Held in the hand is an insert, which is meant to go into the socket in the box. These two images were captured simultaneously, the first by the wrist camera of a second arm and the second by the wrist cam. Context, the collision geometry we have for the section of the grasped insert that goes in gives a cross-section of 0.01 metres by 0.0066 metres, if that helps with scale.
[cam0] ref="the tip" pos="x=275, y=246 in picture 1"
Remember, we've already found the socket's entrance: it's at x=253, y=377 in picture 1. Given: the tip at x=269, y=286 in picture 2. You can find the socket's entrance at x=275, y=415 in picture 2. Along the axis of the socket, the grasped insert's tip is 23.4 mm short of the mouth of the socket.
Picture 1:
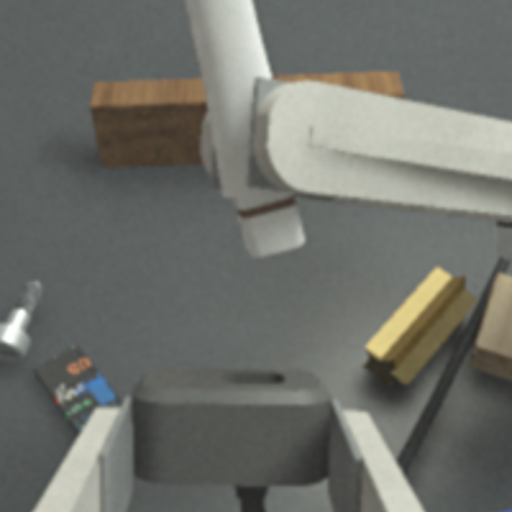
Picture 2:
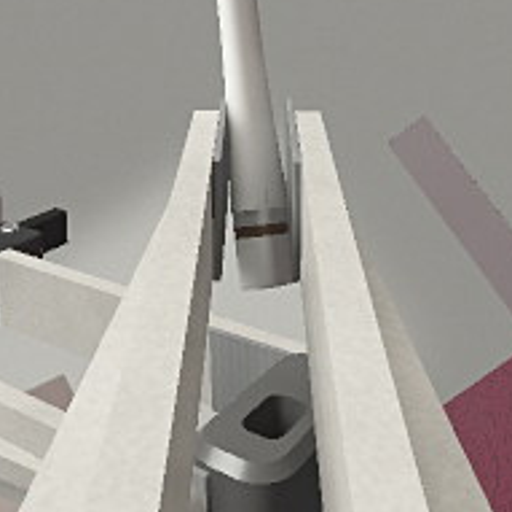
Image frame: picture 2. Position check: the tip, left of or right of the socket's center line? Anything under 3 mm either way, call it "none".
none
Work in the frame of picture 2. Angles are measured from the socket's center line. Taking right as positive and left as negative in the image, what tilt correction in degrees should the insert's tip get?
-6°
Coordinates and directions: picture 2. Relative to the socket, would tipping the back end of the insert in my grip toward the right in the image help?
Yes
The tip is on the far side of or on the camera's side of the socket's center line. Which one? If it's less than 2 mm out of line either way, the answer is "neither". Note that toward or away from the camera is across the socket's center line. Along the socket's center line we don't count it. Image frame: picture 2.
camera's side
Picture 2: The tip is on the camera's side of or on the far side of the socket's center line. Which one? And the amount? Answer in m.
0.0040 m to the camera's side
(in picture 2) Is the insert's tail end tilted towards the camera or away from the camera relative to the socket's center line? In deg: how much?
21 degrees away
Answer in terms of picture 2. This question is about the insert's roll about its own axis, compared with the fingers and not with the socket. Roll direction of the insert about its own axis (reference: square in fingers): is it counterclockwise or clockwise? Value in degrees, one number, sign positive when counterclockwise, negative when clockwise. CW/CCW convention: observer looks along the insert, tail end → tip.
-30
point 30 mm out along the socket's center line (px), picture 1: x=255, y=208
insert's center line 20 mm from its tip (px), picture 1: x=250, y=136
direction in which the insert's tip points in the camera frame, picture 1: [0.24, 0.88, 0.41]
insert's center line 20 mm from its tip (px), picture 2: x=254, y=155
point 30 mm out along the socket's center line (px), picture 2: x=271, y=234
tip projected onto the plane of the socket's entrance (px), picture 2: x=272, y=431
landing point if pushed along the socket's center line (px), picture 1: x=273, y=375
